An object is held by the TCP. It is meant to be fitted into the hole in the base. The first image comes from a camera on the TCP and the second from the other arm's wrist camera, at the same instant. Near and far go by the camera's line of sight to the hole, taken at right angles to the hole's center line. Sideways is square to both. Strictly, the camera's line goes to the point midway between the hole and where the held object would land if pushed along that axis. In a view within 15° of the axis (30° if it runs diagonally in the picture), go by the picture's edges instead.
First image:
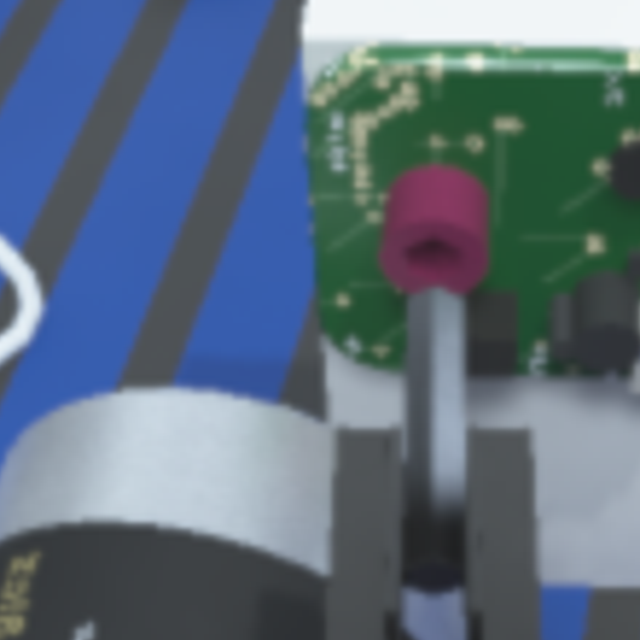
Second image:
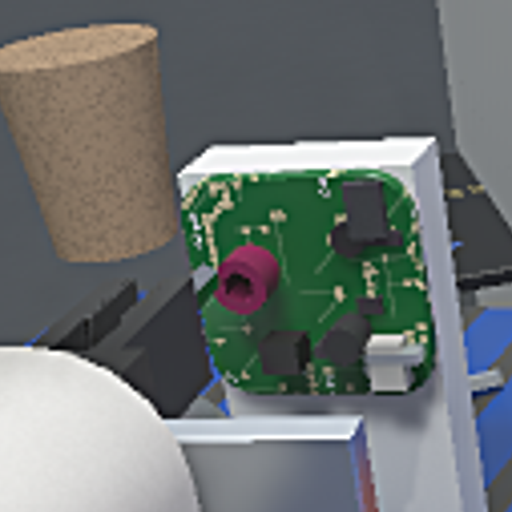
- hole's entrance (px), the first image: [433, 260]
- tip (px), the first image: [434, 306]
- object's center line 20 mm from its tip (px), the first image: [434, 473]
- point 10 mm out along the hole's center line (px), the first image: [428, 332]
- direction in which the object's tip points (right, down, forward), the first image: [0.00, -0.68, 0.74]
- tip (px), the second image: [206, 278]
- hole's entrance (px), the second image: [238, 287]
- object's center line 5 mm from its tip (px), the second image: [196, 288]
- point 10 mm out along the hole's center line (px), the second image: [218, 308]
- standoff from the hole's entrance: 13 mm
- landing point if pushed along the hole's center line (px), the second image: [234, 251]
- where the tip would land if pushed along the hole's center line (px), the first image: [440, 208]
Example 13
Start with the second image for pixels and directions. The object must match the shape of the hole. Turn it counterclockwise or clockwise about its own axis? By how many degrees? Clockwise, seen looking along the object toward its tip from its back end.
Hard to tell from this view: somewhere between 3 degrees clockwise and 24 degrees counterclockwise. I'd look again from closer, or from another side.
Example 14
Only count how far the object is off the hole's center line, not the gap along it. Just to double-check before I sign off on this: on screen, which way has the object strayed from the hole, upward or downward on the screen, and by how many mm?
Upward, 5 mm
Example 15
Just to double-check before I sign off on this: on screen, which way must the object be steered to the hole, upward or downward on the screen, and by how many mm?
Downward, 5 mm
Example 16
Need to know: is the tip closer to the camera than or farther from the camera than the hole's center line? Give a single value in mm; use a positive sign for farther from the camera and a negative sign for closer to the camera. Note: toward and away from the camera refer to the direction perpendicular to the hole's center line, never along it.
-5
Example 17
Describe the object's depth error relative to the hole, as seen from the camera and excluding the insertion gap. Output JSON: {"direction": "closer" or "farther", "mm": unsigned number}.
{"direction": "closer", "mm": 5}
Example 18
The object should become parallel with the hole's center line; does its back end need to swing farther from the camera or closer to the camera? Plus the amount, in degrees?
Hard to tell from this view: probably between 20 degrees closer and 11 degrees farther. A closer look or another angle would help.
